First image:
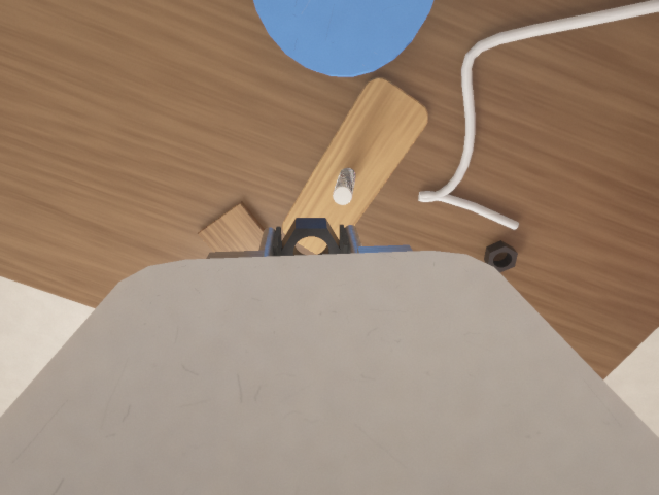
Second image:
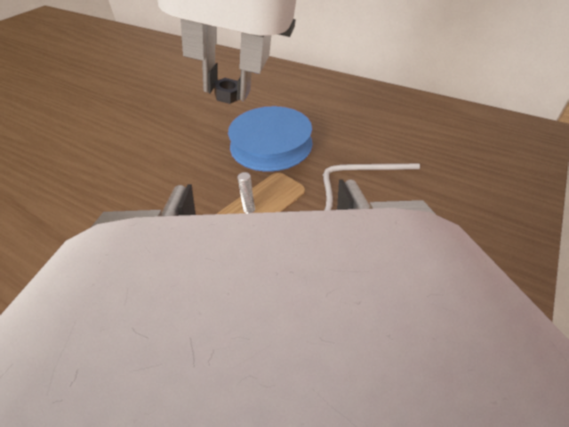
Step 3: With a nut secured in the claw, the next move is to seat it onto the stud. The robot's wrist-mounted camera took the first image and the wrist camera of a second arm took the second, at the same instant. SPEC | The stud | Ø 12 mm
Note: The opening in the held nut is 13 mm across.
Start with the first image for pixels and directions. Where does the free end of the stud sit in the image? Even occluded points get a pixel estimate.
(342, 195)

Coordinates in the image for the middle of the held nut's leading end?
(310, 240)

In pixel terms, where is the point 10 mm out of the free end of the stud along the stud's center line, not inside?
(341, 201)

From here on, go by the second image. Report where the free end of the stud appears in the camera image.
(243, 176)

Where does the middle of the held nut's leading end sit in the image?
(227, 96)

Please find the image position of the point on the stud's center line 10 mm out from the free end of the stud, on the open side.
(242, 168)

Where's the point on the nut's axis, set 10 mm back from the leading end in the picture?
(227, 85)

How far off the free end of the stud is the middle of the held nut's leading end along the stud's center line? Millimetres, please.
78 mm

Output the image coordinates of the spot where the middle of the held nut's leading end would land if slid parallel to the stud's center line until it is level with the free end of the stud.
(239, 170)

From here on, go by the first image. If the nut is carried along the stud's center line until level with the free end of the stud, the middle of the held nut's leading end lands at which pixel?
(332, 183)

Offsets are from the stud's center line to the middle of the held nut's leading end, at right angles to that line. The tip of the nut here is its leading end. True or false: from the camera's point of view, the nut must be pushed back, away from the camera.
True

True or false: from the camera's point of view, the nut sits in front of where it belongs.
True

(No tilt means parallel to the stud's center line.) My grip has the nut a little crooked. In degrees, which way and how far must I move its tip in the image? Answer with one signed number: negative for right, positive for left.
-10°

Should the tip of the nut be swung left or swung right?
It should be swung right.

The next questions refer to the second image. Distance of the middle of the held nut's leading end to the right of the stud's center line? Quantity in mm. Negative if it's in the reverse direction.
-3
